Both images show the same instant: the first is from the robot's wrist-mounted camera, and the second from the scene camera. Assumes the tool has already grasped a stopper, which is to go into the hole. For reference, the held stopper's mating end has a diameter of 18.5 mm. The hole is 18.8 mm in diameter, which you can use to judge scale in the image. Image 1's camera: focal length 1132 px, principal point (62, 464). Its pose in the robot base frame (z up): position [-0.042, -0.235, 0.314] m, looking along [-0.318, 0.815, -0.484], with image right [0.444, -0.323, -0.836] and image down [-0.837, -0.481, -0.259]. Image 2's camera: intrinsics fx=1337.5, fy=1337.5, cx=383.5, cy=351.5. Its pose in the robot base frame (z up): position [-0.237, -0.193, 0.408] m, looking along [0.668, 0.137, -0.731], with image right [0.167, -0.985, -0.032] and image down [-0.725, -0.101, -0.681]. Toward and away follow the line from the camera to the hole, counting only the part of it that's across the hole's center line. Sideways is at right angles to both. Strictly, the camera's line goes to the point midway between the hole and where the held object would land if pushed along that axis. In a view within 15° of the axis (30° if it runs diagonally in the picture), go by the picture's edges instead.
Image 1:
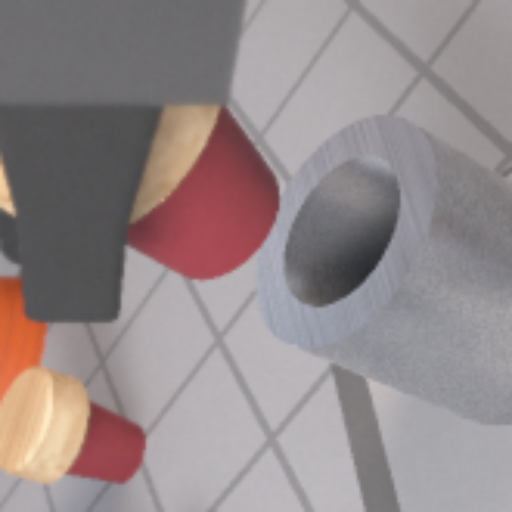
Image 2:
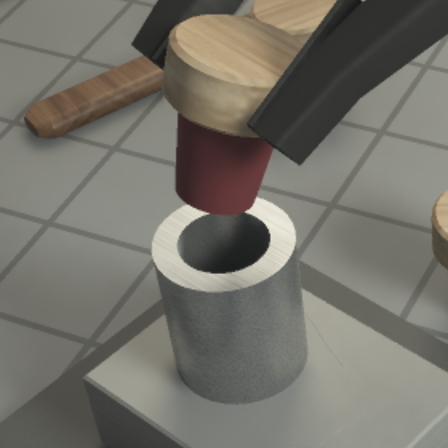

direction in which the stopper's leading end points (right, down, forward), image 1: [0.62, 0.30, 0.72]
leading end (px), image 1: (219, 217)
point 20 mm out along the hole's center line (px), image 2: (211, 163)
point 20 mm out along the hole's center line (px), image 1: (208, 166)
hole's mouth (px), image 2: (223, 241)
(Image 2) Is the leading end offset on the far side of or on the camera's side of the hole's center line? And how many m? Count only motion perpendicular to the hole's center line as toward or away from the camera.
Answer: camera's side, 0.0046 m
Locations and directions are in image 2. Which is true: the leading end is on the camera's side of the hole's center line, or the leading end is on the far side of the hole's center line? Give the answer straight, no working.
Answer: camera's side
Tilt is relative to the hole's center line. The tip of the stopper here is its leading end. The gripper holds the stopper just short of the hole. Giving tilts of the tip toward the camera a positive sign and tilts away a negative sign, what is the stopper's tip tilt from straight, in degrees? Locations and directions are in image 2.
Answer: +7°
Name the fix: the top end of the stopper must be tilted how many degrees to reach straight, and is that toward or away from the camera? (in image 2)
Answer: 7 degrees toward the camera
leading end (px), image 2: (215, 192)
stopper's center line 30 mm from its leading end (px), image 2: (243, 48)
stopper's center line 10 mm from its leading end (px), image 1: (169, 173)
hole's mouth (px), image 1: (338, 231)
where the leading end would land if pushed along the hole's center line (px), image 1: (326, 268)
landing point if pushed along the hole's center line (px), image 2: (225, 256)
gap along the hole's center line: 0.0165 m
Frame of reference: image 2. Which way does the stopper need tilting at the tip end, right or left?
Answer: Right
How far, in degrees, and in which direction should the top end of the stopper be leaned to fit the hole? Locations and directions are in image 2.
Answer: 17° to the left
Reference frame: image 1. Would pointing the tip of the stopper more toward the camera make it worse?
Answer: No
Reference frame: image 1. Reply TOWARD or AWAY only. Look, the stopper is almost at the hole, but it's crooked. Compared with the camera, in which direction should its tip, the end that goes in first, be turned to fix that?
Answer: TOWARD
